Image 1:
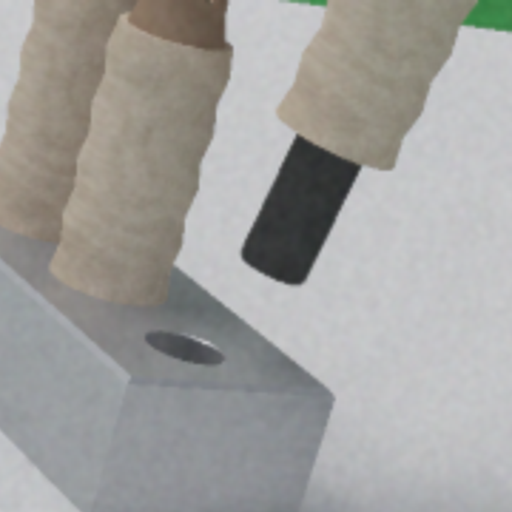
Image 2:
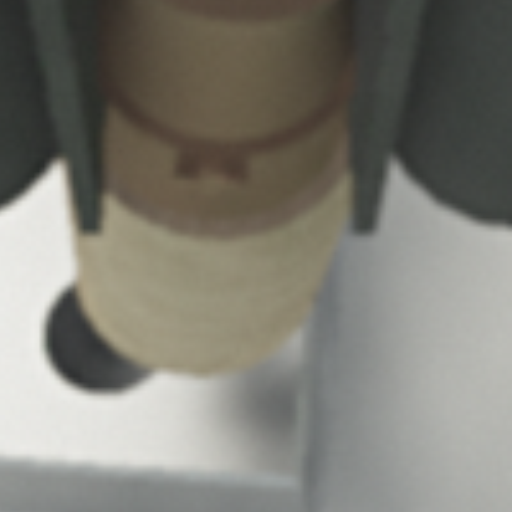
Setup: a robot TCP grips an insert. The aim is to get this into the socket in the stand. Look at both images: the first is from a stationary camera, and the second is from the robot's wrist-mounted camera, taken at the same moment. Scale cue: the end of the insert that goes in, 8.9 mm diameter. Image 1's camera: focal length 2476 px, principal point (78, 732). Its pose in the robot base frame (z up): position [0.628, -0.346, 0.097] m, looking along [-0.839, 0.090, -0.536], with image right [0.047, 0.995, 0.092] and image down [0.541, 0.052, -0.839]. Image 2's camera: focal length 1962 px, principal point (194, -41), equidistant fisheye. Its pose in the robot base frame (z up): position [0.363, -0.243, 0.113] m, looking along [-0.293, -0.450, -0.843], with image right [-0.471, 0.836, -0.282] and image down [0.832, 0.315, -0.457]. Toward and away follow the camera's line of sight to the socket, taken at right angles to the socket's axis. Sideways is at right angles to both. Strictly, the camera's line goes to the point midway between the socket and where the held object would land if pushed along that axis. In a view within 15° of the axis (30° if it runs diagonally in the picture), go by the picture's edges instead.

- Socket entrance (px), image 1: (185, 347)
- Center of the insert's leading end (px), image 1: (271, 269)
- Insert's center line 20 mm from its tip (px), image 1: (344, 120)
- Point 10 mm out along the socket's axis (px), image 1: (207, 271)
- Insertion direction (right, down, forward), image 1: [-0.25, 0.86, 0.45]
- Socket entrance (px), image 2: (106, 333)
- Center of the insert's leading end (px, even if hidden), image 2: (191, 312)
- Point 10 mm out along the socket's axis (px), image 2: (86, 294)
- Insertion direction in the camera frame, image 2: [0.11, 0.46, 0.88]
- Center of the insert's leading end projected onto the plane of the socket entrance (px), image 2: (207, 355)
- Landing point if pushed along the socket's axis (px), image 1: (244, 355)
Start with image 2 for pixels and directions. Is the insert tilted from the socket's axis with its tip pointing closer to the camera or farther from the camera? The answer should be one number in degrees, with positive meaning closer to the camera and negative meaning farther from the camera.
-8
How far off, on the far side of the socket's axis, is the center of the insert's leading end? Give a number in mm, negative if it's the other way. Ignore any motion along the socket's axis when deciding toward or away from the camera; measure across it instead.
-5
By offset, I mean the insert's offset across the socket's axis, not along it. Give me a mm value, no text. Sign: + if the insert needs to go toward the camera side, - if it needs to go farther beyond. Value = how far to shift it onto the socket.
-5
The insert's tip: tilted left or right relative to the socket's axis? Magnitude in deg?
5° left
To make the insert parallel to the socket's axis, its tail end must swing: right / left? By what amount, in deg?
5° left
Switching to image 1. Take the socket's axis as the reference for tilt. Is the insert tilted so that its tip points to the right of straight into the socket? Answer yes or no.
no
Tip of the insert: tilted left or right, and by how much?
Left by 9°
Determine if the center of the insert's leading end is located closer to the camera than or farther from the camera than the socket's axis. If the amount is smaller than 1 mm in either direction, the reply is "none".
Farther
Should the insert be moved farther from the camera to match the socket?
No
